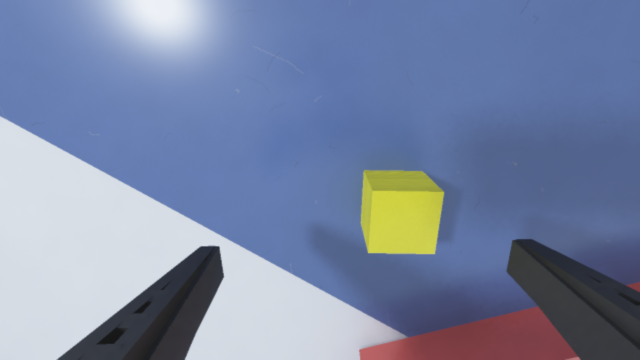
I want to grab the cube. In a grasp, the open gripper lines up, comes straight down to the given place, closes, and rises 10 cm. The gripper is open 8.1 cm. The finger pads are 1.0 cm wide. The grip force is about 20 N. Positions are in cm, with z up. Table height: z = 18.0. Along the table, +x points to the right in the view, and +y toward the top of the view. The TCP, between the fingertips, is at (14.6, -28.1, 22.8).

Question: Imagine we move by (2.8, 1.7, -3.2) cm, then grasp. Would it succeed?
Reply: No
